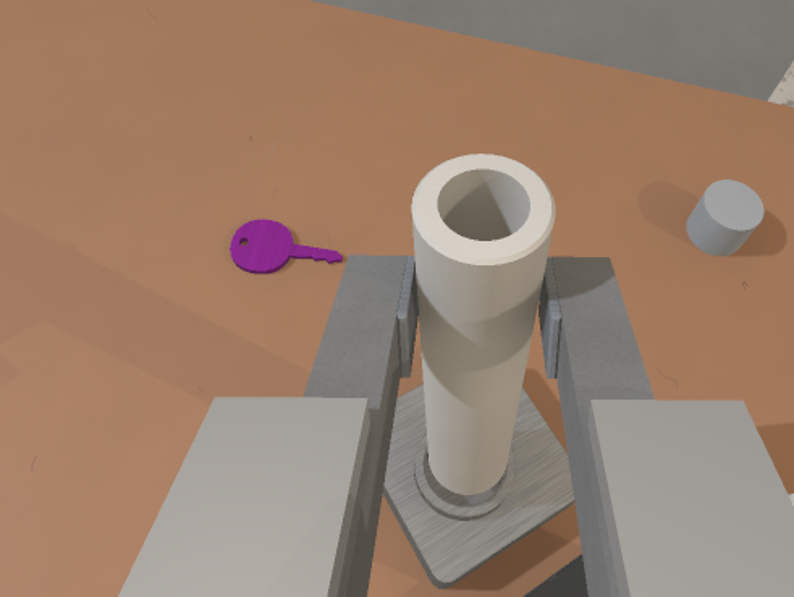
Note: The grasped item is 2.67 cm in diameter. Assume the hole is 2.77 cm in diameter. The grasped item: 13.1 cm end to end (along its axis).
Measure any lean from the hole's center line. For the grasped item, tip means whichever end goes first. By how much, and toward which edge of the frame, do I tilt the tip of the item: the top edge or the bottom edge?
5.2° toward the top edge
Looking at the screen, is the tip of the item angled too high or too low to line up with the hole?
Too low
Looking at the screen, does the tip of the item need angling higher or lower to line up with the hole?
Higher
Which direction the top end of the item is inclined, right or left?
It is inclined to the left.
